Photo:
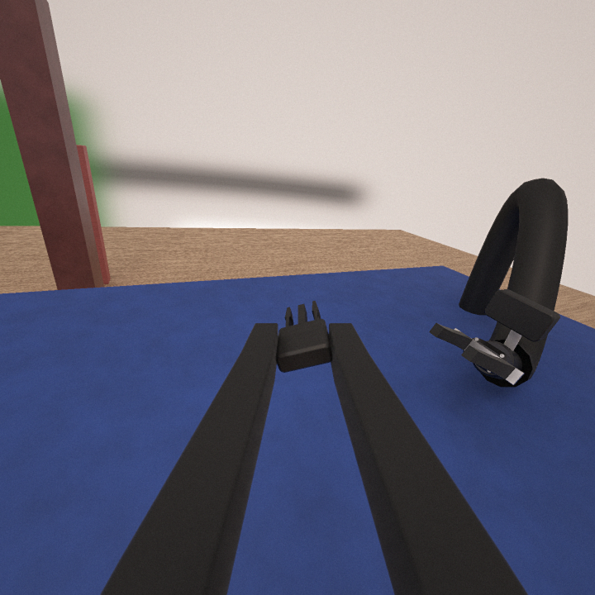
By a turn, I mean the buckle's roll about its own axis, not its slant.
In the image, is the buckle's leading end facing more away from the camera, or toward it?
Away
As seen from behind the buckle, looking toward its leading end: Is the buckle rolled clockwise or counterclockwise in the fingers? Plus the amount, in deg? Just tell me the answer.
Counterclockwise, 15°
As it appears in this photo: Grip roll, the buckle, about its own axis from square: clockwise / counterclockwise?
Counterclockwise
